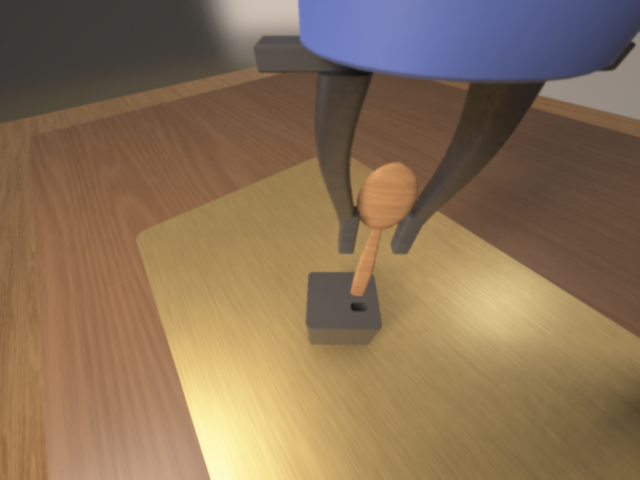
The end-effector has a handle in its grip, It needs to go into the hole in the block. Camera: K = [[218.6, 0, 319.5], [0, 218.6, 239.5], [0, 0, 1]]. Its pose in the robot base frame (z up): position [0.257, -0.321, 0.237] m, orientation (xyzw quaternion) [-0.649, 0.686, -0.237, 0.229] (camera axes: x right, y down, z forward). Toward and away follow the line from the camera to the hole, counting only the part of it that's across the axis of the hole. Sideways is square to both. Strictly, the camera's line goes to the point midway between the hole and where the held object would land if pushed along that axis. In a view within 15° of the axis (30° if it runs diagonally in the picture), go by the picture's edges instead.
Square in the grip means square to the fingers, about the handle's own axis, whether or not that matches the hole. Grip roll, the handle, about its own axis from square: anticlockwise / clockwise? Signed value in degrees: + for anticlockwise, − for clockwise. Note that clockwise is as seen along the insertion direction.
-5

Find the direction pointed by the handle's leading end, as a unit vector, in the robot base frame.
[0.01, 0.00, -1.00]

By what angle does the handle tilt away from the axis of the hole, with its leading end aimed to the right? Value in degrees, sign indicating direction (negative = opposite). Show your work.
Leading end at (356, 294)
50 mm back along its center line: (366, 263)
If it were straight, that would be at (365, 263)
The difference has a component of 0.5 px to the right
At about 1.48 px/mm, that's 0.5 / 1.48 = 0.3 mm
Its back end leans asin(0.3 / 50) = 0° that way
Final answer: 0

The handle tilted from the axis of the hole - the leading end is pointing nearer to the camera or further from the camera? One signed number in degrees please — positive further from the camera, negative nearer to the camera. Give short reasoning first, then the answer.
Leading end at (356, 294)
50 mm back along its center line: (366, 263)
If it were straight, that would be at (365, 263)
The difference has a component of 0.2 px nearer to the camera
At about 1.19 px/mm, that's 0.2 / 1.19 = 0.2 mm
Its back end leans asin(0.2 / 50) = 0° that way
Final answer: 0

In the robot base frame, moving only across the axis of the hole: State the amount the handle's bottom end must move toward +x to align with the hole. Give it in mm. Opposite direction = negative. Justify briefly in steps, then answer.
Move to the right ≈ 5.1 mm, along [-0.43, -0.90, 0.00]
Move further from the camera ≈ 2.0 mm, along [0.90, -0.43, 0.00]
x: 5.1 × -0.43 + 2.0 × 0.9 = -0.4 mm
Final answer: -0.4

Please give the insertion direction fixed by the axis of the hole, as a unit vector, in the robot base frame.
[0.00, 0.00, -1.00]

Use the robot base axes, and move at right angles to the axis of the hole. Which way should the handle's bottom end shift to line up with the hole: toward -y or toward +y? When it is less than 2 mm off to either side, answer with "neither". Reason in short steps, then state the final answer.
Move to the right ≈ 5.1 mm, along [-0.43, -0.90, 0.00]
Move further from the camera ≈ 2.0 mm, along [0.90, -0.43, 0.00]
y: 5.1 × -0.9 + 2.0 × -0.43 = -5.4 mm
Final answer: -y

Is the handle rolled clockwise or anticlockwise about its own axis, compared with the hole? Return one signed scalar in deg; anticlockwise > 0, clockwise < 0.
-5
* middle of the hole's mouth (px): (358, 306)
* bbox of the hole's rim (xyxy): [350, 302, 367, 311]
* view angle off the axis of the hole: 23 degrees
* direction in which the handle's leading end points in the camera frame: [0.00, 0.62, 0.79]
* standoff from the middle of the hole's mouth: 29.0 mm
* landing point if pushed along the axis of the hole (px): (353, 306)
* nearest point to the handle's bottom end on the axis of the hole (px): (363, 294)
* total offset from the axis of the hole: 5.5 mm
